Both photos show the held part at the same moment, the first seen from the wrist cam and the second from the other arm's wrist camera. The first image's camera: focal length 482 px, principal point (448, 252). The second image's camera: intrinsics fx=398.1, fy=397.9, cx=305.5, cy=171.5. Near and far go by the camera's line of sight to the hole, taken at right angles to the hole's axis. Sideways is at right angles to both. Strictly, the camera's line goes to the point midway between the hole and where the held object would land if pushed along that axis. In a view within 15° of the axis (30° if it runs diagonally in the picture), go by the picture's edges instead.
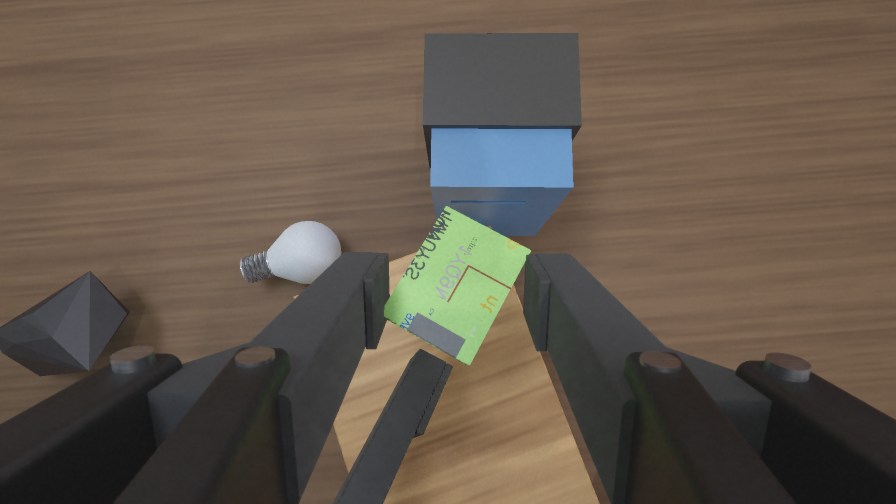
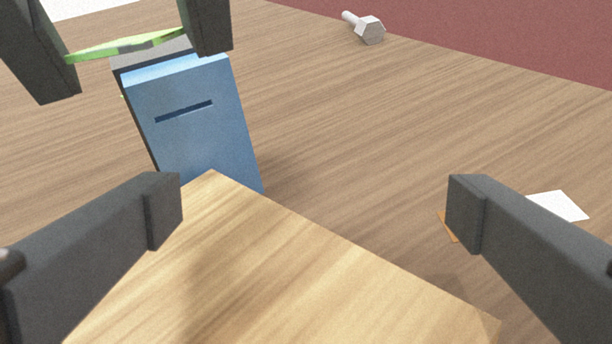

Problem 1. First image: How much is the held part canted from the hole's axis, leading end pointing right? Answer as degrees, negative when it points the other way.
28
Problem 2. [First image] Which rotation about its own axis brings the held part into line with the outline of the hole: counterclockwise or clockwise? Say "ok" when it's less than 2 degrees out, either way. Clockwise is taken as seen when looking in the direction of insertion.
ok
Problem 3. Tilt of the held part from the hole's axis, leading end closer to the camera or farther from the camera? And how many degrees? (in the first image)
farther, 12 degrees
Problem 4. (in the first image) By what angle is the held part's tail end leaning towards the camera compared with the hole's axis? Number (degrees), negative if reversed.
12
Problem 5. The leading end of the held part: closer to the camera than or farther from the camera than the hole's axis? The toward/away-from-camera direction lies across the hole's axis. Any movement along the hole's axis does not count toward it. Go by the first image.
closer
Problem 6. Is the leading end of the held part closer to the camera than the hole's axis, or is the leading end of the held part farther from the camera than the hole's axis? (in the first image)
closer
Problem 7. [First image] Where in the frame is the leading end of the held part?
(487, 228)
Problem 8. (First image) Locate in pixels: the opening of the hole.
(487, 202)
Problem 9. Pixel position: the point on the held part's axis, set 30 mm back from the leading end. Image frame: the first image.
(428, 332)
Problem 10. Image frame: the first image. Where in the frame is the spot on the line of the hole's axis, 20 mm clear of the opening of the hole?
(488, 261)
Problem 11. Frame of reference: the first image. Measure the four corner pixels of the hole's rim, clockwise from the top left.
(450, 200), (525, 201), (524, 203), (450, 202)
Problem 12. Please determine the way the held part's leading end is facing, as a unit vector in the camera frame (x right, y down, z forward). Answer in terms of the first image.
[0.49, -0.82, 0.29]
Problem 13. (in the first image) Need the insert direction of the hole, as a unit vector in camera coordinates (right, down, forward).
[0.01, -0.99, 0.17]
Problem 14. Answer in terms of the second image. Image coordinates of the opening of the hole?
(184, 111)
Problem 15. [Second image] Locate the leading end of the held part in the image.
(153, 35)
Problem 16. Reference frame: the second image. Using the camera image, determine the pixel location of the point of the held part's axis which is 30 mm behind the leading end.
(106, 52)
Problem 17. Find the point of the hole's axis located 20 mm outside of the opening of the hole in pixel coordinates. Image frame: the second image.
(194, 129)
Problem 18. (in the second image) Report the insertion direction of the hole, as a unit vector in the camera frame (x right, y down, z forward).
[-0.44, -0.47, 0.77]
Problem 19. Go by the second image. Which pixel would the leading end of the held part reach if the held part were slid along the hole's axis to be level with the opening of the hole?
(146, 26)
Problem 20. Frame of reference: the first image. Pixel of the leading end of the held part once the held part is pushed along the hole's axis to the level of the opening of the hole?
(487, 164)
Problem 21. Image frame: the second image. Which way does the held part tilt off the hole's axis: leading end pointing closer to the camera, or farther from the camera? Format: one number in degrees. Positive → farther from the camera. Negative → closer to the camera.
16
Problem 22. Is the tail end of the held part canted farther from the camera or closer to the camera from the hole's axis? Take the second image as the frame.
closer
